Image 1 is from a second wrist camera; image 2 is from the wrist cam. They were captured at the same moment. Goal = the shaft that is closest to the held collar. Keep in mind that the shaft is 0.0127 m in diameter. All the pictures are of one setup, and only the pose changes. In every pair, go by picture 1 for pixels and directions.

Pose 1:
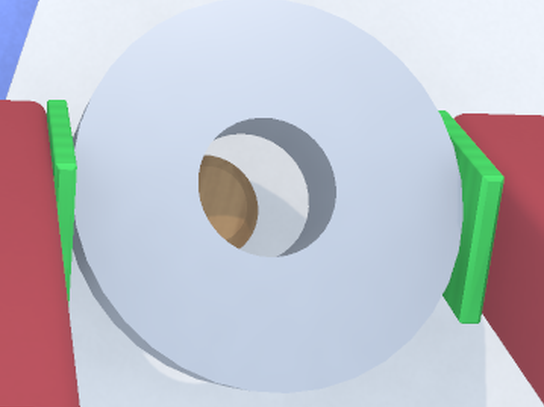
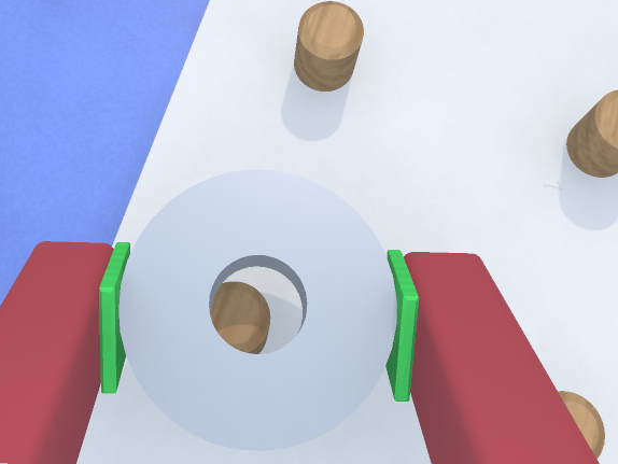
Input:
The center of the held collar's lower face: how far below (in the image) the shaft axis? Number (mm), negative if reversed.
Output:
-0.5
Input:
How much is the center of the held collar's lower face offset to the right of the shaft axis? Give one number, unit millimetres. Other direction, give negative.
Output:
4.0
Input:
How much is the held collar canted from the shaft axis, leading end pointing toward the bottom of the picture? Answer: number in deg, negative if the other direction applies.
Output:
-3.1
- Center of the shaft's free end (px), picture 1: (208, 204)
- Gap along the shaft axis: 2.0 mm

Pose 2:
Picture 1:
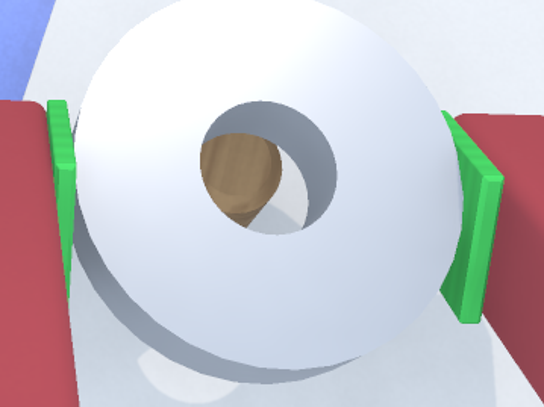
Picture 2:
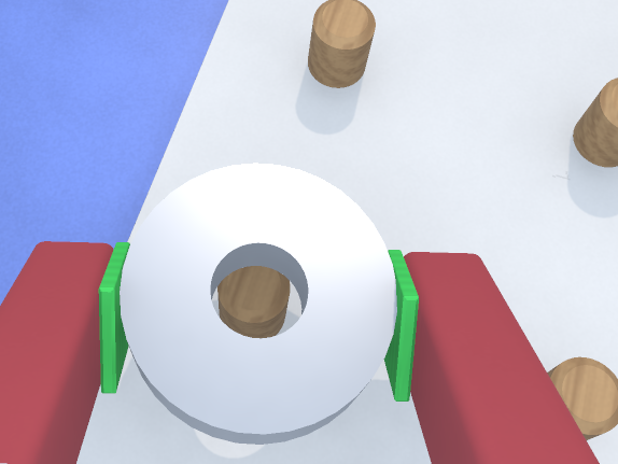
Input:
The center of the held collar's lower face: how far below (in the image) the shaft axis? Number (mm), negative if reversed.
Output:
5.1
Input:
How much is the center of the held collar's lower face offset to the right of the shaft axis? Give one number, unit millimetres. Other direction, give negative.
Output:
0.3
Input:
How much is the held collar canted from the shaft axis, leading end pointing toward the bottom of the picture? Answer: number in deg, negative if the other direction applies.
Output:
-0.5
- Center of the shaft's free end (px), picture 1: (233, 158)
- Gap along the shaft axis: 2.3 mm

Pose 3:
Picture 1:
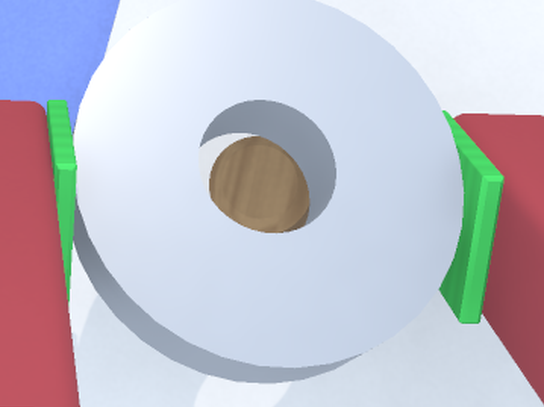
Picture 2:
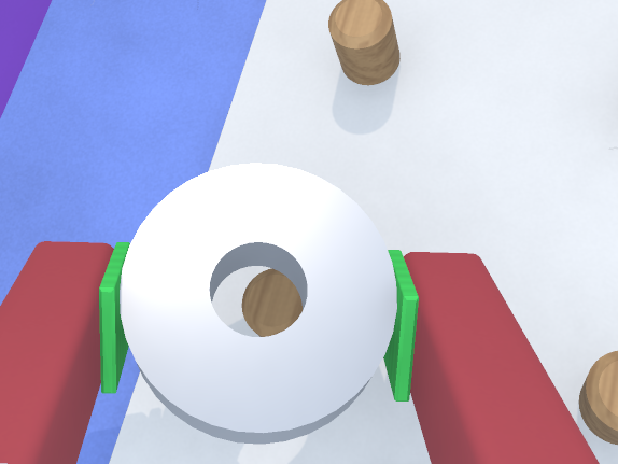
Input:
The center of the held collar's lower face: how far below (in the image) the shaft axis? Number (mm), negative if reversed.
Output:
3.0
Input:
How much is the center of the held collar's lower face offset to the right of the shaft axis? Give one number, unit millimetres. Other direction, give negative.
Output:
-1.6
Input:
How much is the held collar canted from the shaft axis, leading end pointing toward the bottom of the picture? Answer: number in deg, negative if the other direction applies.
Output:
1.8
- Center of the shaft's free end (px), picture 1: (259, 181)
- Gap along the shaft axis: 5.9 mm
